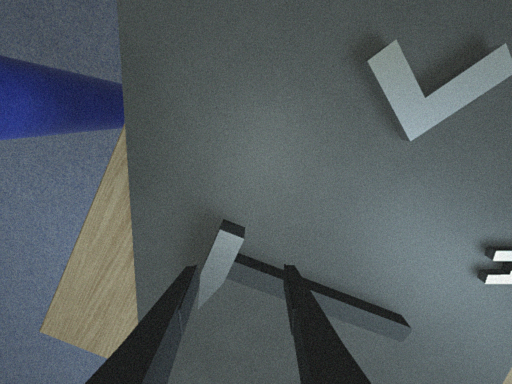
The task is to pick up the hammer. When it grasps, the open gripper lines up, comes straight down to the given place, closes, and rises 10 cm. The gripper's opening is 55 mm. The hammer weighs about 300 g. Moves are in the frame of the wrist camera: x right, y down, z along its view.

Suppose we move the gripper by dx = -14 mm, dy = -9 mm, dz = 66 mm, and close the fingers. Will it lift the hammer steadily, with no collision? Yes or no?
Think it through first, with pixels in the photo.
Open fingertips: (200, 240) and (260, 239)
Their height above the table: 8 mm
Way in: clear.
The fingers overlap it by 14 mm from their tips.
Width at the pads: 31 mm
Once gripped, the pads press on it head-on.
Weight: about 300 g
Center of mass: (233, 264), 25 mm horizontally from the middle of where it's gripped
The pads can hold that.
Answer: Yes

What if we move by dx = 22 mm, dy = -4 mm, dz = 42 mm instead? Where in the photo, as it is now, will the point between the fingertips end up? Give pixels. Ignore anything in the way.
(271, 252)

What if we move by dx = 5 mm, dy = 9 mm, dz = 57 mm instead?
(251, 262)

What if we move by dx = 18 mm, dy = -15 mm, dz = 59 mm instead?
(265, 235)

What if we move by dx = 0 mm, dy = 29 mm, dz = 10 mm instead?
(242, 310)

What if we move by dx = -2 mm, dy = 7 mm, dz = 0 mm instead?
(237, 286)

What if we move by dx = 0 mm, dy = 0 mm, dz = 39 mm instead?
(244, 258)

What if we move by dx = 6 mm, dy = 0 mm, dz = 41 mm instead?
(251, 257)

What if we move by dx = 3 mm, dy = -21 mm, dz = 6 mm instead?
(245, 240)
